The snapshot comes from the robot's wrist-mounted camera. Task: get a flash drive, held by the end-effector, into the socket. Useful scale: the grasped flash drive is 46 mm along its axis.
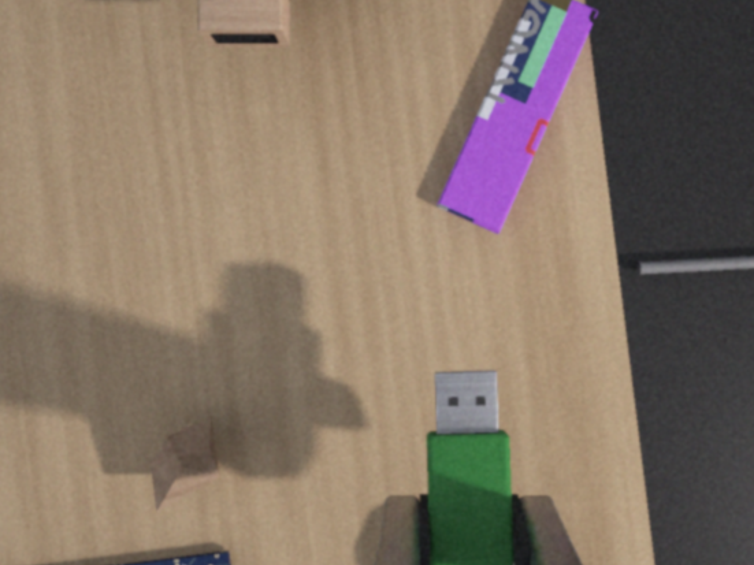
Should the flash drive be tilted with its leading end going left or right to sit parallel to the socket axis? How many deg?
right, 0.8°

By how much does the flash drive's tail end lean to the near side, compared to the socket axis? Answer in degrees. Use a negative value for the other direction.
+3.0

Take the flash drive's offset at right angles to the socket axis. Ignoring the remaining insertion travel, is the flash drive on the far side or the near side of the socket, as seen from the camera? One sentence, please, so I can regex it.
It is on the near side.

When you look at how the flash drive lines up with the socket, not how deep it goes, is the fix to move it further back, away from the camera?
Yes
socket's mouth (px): (245, 38)
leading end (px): (465, 371)
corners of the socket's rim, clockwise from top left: (209, 33), (274, 33), (279, 43), (216, 43)
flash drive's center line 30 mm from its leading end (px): (469, 525)
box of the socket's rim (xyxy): [209, 33, 279, 43]
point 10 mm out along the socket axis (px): (245, 89)
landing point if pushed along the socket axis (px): (461, 31)
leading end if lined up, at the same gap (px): (249, 372)
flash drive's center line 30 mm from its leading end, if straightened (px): (466, 523)
